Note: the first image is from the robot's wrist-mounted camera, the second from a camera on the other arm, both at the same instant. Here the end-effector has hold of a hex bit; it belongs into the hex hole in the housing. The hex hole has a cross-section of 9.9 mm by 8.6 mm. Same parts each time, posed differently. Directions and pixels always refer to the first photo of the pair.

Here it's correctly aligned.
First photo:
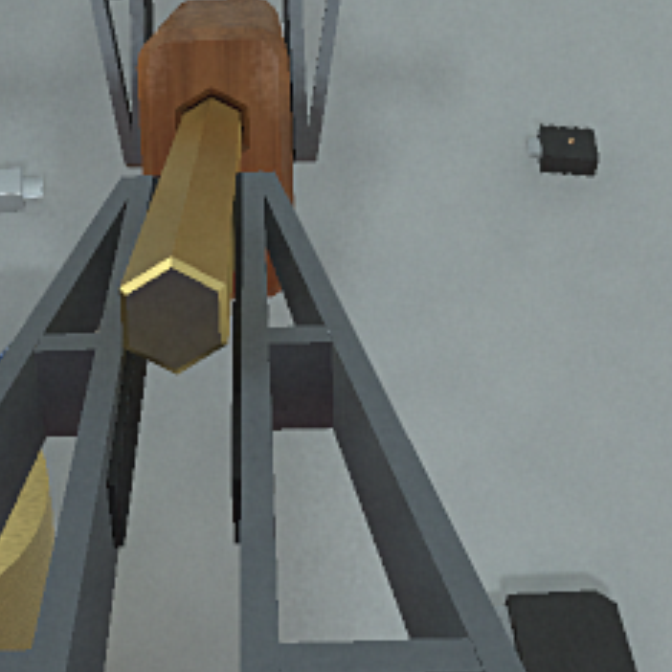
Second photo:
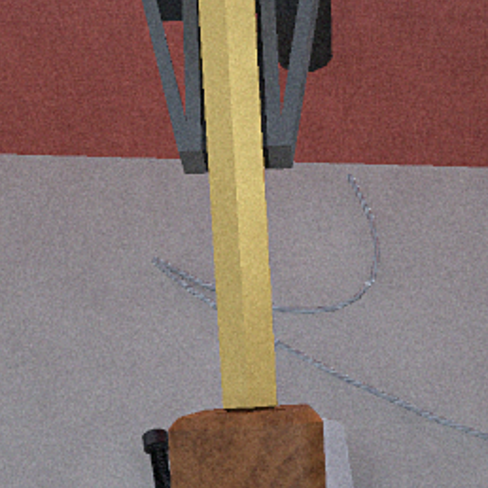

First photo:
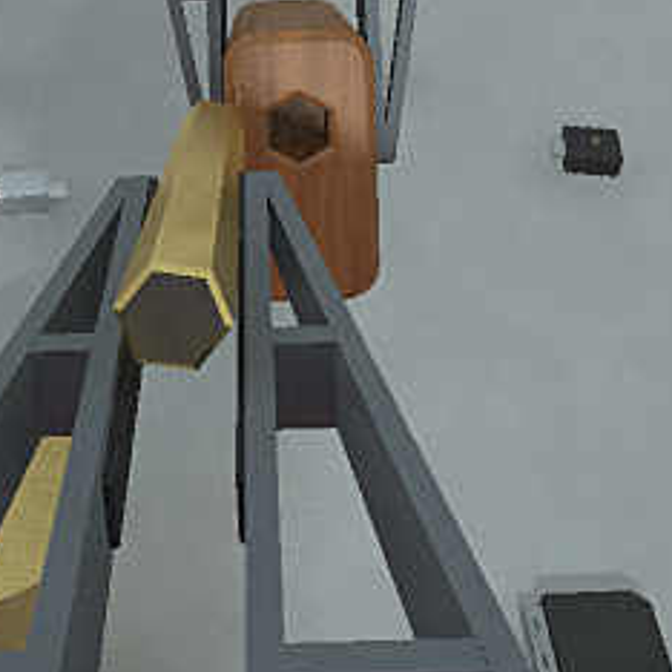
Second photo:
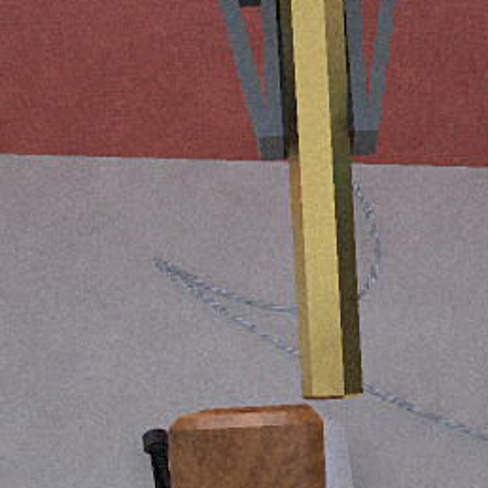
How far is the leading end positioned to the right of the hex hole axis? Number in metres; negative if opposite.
-0.0122
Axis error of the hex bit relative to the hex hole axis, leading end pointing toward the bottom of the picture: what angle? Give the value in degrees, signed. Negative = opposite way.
0
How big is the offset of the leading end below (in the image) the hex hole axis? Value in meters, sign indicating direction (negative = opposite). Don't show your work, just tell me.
-0.0005

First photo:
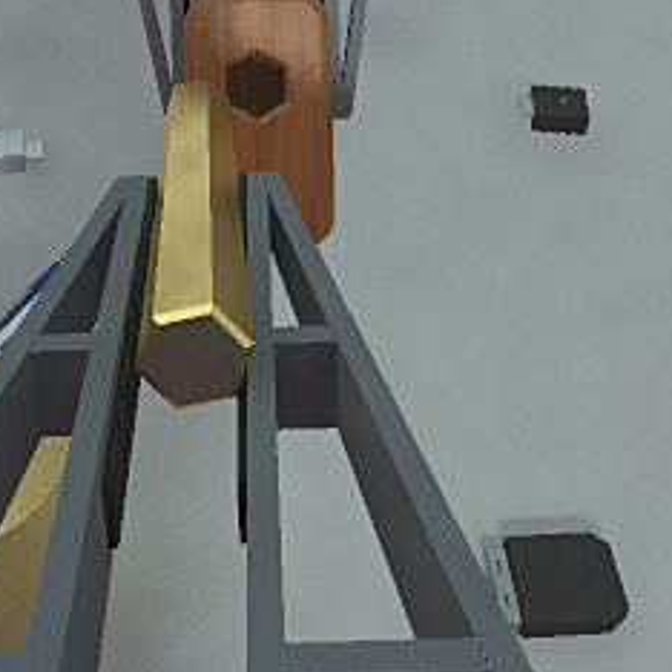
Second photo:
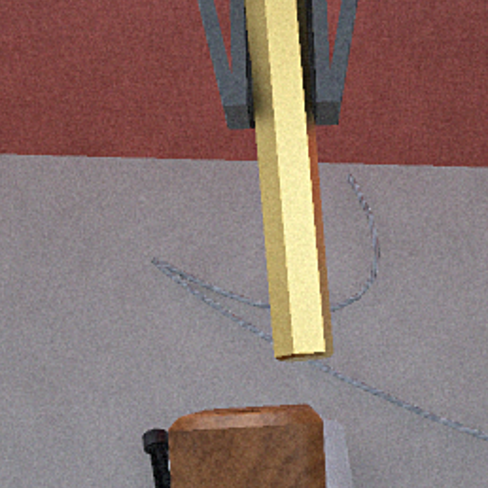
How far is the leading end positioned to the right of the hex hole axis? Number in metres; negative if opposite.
-0.0084
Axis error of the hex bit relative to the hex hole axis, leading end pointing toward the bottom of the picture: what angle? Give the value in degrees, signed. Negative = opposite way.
-3
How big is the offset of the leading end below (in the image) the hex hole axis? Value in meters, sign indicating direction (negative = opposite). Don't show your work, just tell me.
+0.0014

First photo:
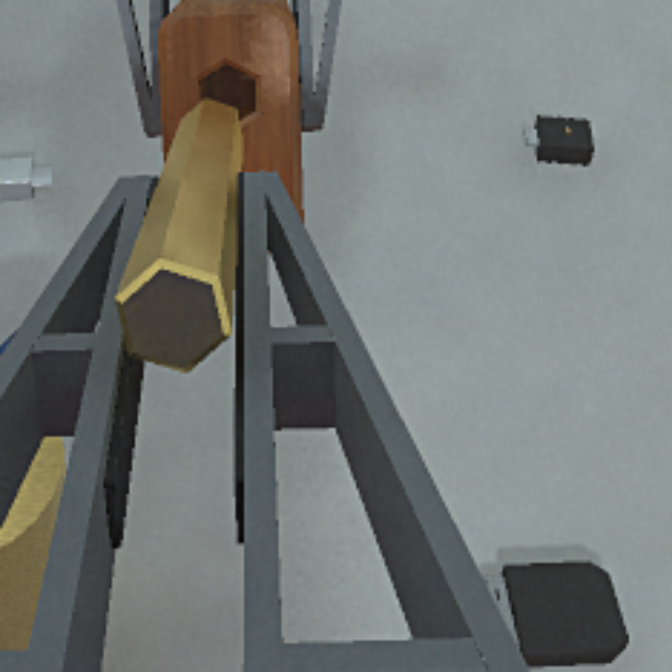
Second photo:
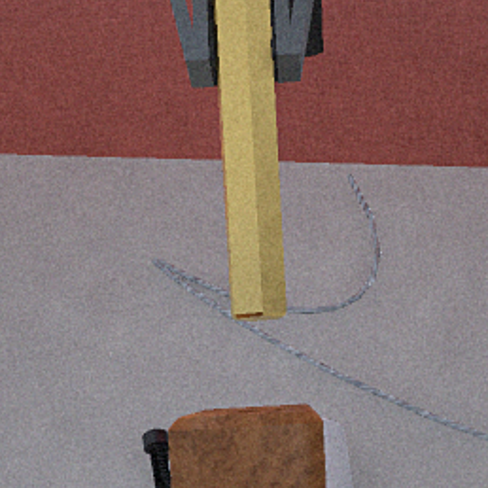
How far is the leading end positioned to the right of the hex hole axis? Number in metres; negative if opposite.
-0.0018
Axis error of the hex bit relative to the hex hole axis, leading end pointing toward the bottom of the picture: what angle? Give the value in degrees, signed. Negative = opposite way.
0
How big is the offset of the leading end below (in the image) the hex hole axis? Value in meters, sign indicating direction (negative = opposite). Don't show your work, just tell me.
+0.0024

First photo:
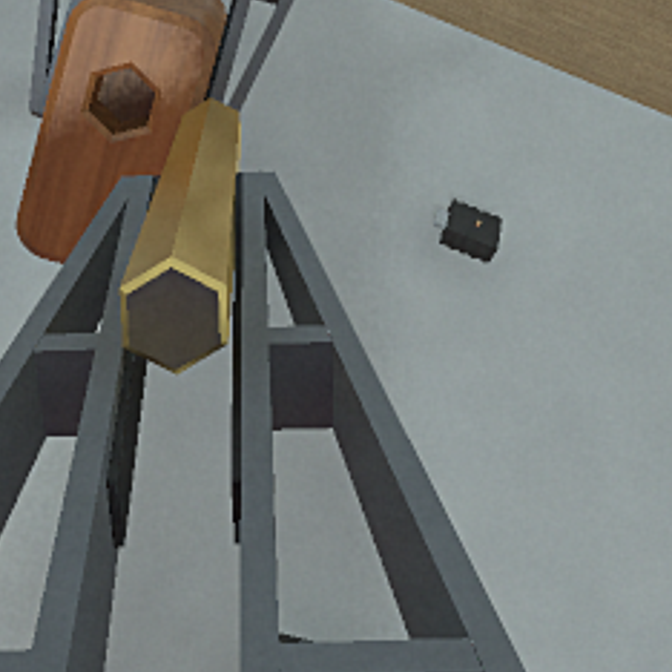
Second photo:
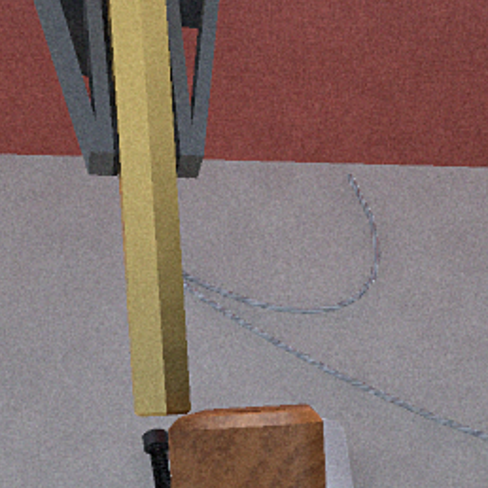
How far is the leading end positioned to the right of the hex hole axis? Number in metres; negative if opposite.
+0.0128
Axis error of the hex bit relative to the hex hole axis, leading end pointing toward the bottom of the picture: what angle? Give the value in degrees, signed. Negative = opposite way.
0
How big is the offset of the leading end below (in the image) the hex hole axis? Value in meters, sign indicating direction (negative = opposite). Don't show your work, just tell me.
+0.0037

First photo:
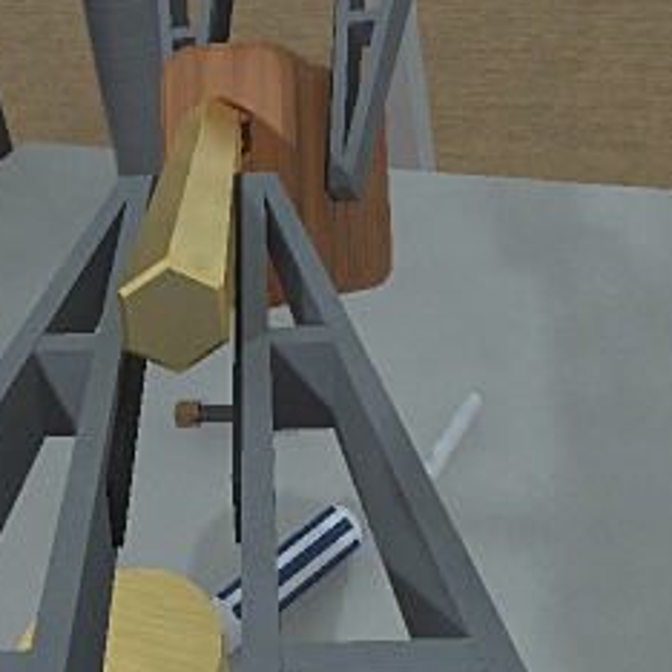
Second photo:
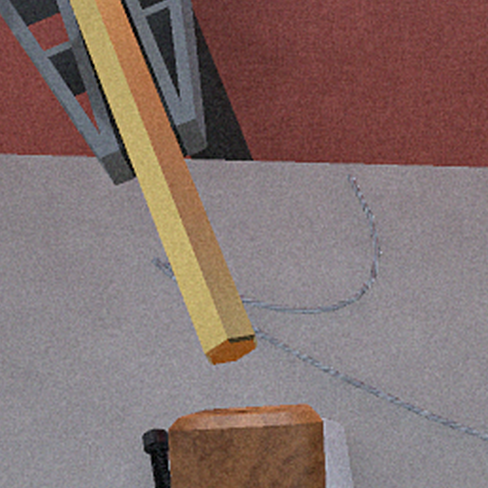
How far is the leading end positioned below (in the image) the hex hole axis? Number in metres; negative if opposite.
-0.0005
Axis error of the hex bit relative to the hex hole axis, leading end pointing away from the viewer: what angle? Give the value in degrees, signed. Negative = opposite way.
+23
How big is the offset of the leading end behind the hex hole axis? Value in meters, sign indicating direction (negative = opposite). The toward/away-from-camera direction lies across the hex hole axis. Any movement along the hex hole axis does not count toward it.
-0.0021
